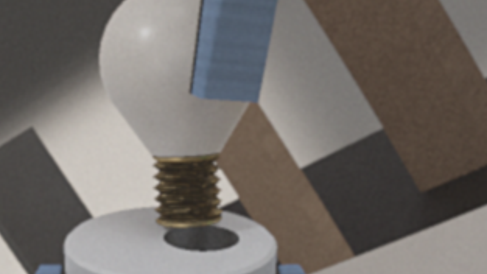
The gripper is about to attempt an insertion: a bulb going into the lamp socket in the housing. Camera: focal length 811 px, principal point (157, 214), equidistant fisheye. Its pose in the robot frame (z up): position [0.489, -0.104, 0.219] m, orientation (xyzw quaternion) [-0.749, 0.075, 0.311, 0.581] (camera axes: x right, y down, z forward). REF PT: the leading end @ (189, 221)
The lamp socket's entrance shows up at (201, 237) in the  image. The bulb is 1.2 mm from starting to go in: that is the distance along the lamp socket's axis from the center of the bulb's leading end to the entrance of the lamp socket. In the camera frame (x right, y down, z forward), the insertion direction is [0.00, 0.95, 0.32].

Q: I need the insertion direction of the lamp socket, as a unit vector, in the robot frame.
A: [-0.57, 0.00, -0.82]
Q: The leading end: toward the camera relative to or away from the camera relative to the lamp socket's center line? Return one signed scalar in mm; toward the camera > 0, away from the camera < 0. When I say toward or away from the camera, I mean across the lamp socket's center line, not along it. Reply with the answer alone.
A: -5.7
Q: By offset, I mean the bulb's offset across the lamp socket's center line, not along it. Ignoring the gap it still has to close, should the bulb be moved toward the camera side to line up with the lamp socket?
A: Yes
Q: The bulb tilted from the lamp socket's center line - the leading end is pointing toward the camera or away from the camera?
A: Toward
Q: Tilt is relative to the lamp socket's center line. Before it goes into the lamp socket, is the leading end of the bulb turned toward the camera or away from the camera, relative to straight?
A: toward
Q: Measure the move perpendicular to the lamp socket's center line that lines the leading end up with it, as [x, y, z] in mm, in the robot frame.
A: [2.9, -5.1, -2.0]
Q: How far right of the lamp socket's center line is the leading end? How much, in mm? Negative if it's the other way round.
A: -2.5
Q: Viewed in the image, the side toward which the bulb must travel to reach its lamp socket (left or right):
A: Right
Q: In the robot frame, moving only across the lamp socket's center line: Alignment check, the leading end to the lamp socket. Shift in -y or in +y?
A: -y
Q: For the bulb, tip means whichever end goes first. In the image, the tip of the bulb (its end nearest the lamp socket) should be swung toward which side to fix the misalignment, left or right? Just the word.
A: left
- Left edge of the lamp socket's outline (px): (163, 237)
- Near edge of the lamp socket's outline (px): (201, 251)
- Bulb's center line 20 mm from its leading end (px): (184, 122)
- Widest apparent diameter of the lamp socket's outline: 77 px
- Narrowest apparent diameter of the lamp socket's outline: 27 px
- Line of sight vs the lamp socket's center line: 69°
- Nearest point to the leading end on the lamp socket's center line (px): (201, 231)
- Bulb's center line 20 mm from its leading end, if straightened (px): (190, 124)
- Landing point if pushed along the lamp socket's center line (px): (189, 227)
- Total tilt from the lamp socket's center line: 10°
